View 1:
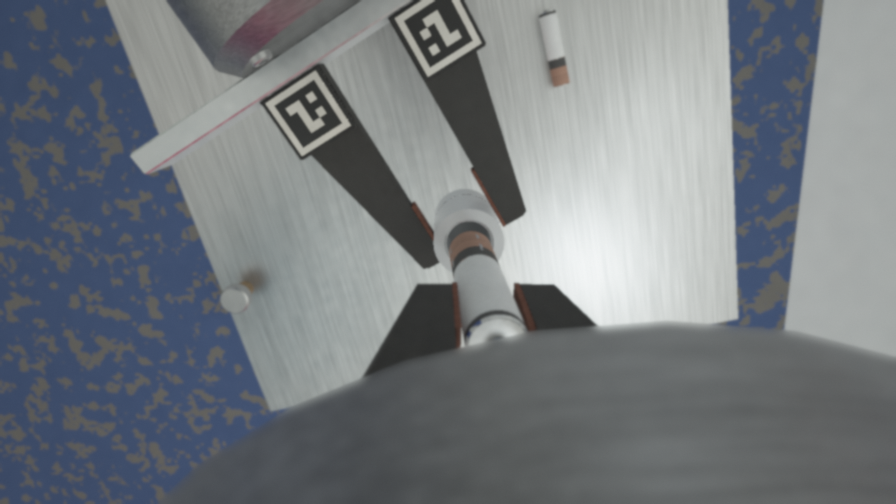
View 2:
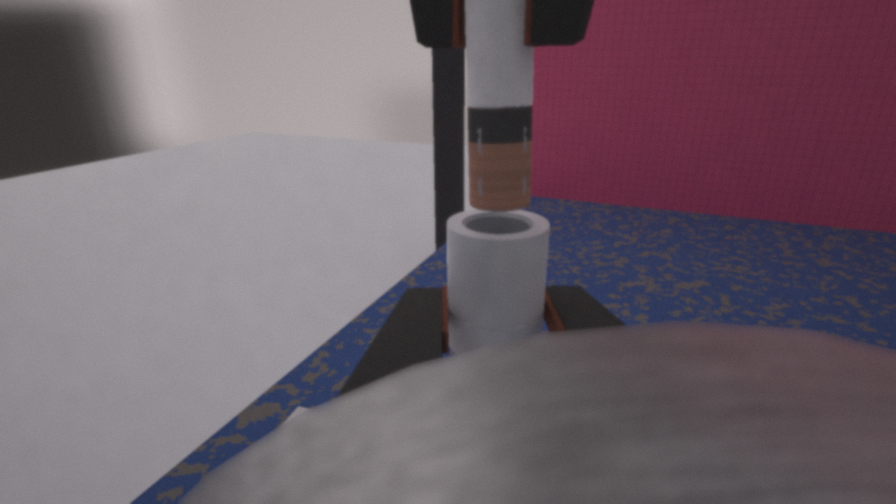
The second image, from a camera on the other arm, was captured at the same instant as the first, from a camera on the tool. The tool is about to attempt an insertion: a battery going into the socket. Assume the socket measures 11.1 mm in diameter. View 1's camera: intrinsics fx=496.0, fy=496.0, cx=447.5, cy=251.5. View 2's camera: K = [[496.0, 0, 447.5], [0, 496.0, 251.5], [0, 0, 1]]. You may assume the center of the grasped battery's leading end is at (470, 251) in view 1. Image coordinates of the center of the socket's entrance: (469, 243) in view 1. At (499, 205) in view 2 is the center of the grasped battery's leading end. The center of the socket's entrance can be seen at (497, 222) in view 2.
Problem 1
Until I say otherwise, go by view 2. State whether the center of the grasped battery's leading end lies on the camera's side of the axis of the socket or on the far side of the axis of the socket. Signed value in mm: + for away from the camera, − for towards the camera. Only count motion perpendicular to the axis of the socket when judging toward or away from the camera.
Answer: 1
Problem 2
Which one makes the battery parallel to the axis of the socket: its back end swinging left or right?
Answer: right
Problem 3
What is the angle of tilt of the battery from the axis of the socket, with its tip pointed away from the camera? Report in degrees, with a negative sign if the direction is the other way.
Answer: -2
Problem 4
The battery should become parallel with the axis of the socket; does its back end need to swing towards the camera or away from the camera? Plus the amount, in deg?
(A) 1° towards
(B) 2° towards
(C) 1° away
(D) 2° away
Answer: B
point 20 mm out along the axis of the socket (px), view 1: (474, 273)
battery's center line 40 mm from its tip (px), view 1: (494, 332)
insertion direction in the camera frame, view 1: [-0.02, -0.33, 0.94]
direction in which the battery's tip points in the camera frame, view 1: [-0.06, -0.35, 0.94]
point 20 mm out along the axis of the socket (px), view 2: (501, 102)
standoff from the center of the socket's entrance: 3 mm
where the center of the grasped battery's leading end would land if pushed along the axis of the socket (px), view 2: (499, 220)
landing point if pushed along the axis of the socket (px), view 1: (469, 247)
